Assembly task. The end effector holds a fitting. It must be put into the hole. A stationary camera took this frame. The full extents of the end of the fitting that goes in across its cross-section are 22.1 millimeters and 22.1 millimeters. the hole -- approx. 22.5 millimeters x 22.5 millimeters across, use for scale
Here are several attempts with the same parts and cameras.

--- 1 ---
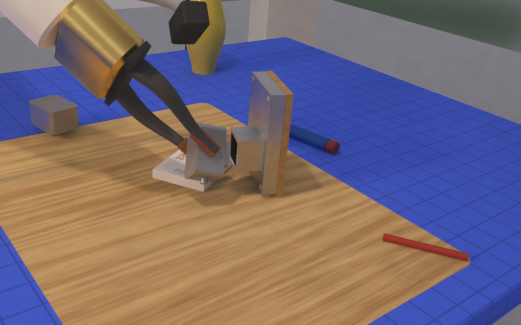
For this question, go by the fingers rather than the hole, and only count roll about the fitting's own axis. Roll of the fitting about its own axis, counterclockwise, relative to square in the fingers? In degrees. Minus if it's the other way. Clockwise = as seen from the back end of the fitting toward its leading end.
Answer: 0
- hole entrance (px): (233, 149)

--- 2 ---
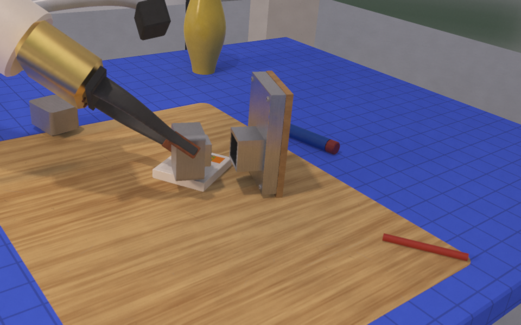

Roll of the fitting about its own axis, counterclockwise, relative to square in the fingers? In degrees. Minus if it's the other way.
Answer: -29
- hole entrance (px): (233, 149)

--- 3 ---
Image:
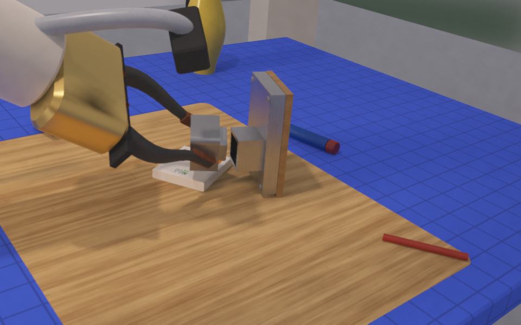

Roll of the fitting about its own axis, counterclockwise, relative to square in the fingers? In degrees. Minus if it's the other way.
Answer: 0
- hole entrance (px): (233, 149)

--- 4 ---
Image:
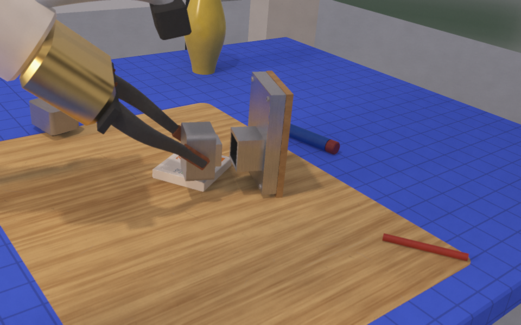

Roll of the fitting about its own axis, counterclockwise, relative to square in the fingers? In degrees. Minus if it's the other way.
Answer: 0
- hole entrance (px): (233, 149)

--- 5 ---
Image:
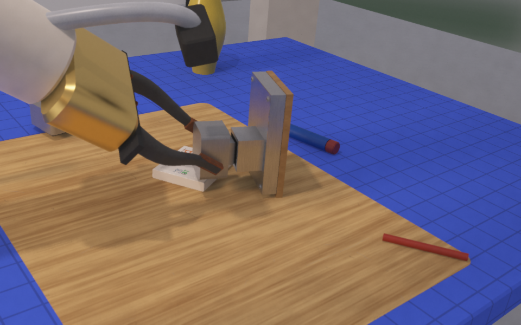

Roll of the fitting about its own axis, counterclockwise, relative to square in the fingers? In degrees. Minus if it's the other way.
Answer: 18
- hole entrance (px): (233, 149)
